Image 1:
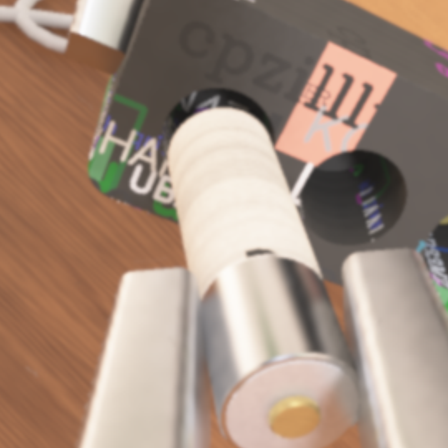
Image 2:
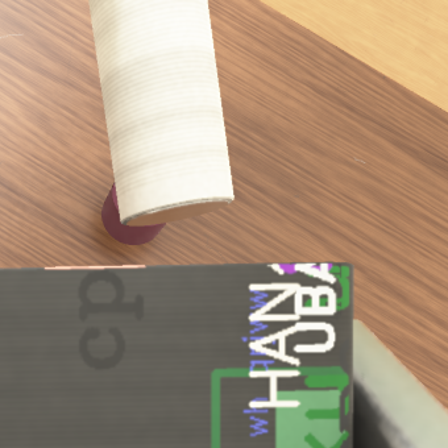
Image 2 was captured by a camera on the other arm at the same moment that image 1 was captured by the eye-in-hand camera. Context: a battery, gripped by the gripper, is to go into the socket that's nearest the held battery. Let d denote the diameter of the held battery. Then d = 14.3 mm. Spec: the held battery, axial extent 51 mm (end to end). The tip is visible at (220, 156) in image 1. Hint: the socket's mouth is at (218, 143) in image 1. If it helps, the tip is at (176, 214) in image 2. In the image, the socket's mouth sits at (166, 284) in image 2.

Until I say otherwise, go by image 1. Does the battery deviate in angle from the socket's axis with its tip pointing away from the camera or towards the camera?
towards

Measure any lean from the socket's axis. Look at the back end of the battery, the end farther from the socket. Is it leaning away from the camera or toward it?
Away

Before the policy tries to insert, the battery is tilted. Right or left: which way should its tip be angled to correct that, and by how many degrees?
Right, 8 degrees

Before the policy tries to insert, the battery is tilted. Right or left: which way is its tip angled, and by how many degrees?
Left, 8 degrees

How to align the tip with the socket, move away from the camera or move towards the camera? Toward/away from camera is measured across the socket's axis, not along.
away

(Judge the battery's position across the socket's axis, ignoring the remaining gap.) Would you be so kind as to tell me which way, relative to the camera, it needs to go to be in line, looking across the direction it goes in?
Away from the camera
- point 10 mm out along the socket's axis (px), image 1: (218, 175)
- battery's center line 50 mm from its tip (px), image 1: (293, 412)
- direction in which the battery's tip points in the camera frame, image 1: [-0.18, -0.66, 0.73]
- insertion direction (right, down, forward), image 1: [-0.04, -0.64, 0.77]
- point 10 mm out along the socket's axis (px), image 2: (165, 209)
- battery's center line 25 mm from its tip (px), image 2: (149, 20)
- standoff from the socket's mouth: 8.9 mm
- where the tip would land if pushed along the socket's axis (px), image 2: (176, 282)
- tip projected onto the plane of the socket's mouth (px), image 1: (219, 128)

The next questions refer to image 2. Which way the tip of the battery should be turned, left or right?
It should be turned to the left.

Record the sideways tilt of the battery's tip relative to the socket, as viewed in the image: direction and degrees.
Right, 7°
